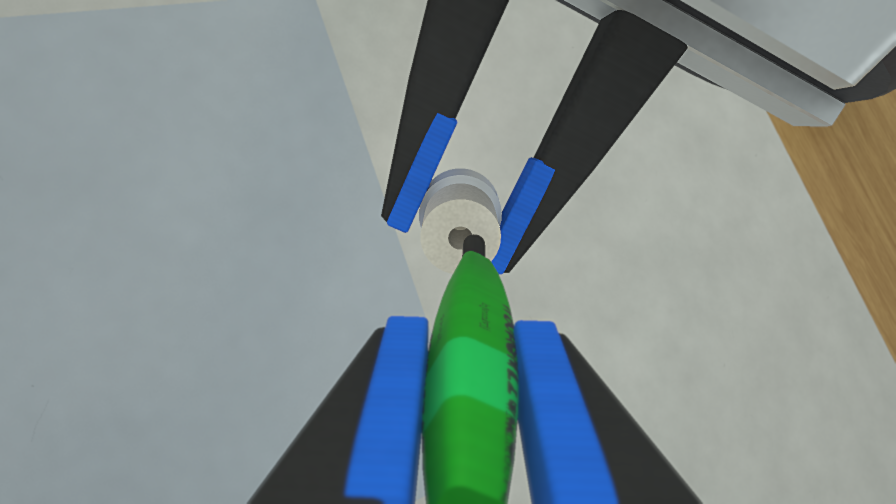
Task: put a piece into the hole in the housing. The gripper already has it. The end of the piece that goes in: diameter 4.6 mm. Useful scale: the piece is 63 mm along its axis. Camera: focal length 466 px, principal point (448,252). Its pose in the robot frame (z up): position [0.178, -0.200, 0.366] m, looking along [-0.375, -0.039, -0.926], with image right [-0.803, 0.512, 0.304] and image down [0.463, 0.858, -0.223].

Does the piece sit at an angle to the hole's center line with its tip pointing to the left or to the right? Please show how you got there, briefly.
Tip at (474,244)
50 mm back along its center line: (469,409)
If it were straight, that would be at (488,408)
The difference has a component of 19.5 px to the left
At about 8.94 px/mm, that's 19.5 / 8.94 = 2.2 mm
Its tail end leans asin(2.2 / 50) = 3° that way, so its tip points to the right
So: right

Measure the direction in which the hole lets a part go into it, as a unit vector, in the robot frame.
[-0.54, -0.35, -0.76]

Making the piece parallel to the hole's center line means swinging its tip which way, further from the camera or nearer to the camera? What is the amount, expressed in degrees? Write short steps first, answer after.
Tip at (474,244)
50 mm back along its center line: (469,409)
If it were straight, that would be at (488,408)
The difference has a component of 0.9 px further from the camera
At about 7.1 px/mm, that's 0.9 / 7.1 = 0.1 mm
Its tail end leans asin(0.1 / 50) = 0° that way
So: 0°

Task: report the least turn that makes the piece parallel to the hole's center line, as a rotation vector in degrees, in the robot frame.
[0, -2, 1]

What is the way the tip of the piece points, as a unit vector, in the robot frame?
[-0.57, -0.34, -0.75]

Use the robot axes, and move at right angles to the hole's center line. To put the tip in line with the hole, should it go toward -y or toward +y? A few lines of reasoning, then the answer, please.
Move to the right ≈ -2.8 mm, along [-0.81, 0.47, 0.35]
Move further from the camera ≈ -1.4 mm, along [0.23, 0.81, -0.54]
y: -2.8 × 0.47 + -1.4 × 0.81 = -2.4 mm
So: -y

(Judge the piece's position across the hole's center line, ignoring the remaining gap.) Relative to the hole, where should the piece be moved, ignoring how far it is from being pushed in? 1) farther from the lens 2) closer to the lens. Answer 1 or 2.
2

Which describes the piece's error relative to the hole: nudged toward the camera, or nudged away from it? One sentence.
It's nudged away from the camera.

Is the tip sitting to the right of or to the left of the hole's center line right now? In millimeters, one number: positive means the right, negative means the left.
2.8
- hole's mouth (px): (460,238)
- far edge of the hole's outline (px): (461,249)
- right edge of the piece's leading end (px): (485,243)
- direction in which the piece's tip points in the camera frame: [0.06, -0.39, 0.92]

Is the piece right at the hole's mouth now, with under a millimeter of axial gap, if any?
yes
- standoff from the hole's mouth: 0.2 mm
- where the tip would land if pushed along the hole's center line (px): (474,243)
